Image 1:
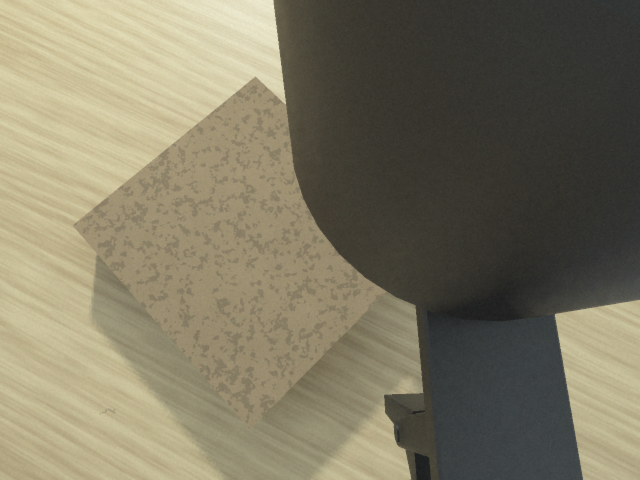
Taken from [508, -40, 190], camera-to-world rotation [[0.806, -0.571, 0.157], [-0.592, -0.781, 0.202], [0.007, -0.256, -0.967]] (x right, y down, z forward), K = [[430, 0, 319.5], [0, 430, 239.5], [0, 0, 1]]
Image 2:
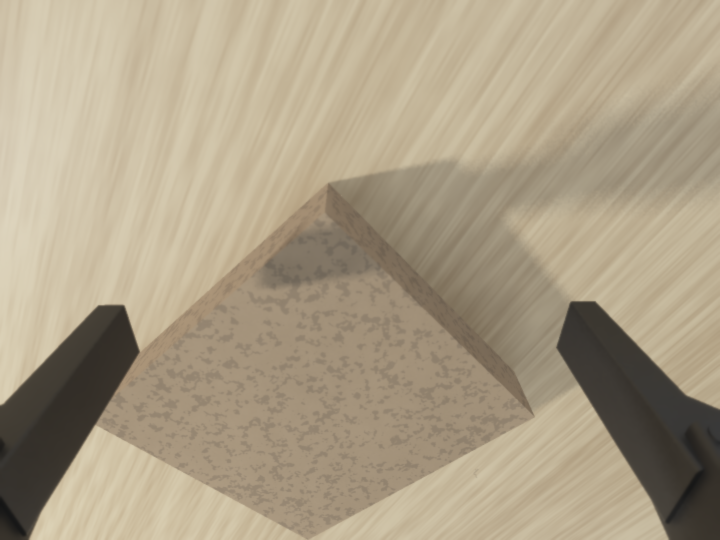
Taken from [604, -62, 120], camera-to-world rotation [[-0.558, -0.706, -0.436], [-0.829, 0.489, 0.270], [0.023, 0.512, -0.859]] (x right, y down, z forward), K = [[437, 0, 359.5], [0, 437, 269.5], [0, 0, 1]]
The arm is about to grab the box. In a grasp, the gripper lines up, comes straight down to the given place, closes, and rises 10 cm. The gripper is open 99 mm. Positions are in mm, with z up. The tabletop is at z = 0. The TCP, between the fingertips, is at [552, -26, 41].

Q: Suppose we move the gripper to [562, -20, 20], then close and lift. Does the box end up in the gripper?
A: No

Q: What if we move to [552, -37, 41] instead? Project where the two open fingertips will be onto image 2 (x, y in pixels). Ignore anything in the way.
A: [167, 307] and [609, 303]

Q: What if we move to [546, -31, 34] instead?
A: [178, 318] and [578, 315]

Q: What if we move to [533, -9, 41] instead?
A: [143, 407] and [525, 402]
